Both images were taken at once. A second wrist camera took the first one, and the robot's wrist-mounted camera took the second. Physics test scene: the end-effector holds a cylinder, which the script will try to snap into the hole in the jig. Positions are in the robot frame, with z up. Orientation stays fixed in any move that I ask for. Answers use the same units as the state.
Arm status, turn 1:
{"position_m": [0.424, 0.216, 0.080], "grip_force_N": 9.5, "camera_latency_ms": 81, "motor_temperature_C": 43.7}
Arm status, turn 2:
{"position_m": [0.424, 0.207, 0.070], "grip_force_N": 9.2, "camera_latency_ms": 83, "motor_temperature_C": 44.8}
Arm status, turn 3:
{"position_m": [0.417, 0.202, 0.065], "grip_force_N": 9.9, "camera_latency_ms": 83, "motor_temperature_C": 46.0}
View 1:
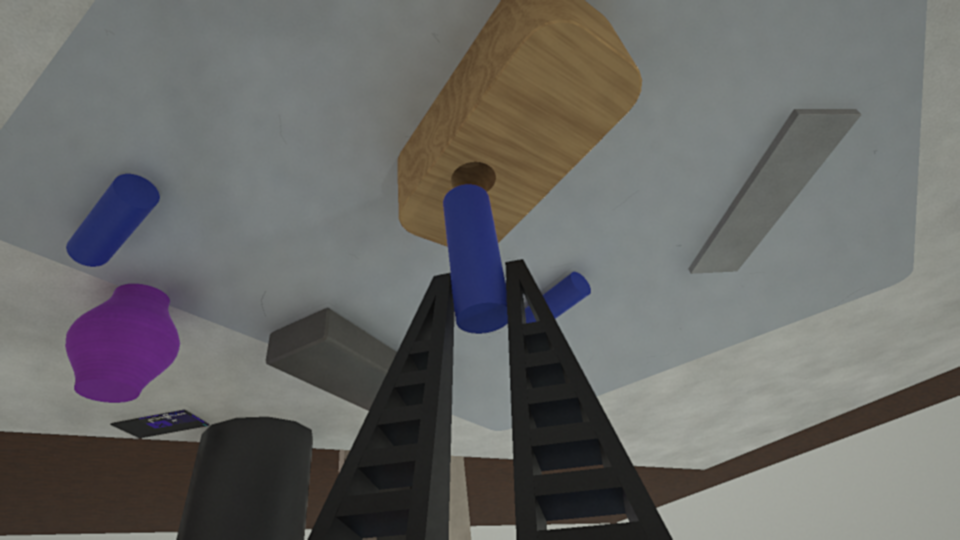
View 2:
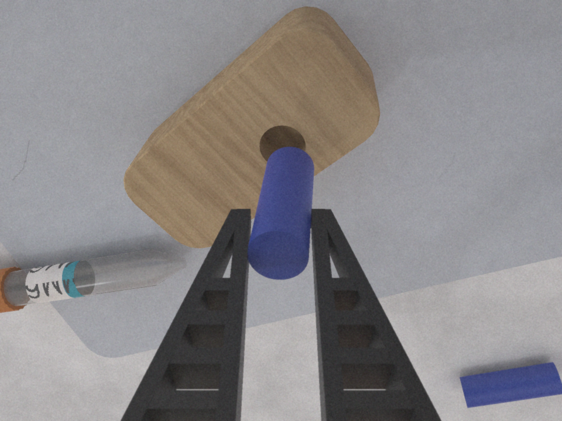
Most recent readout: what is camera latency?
83 ms
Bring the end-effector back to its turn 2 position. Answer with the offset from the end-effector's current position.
[0.007, 0.005, 0.005]
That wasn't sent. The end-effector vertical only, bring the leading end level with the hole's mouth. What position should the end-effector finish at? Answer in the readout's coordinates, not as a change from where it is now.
[0.417, 0.202, 0.054]
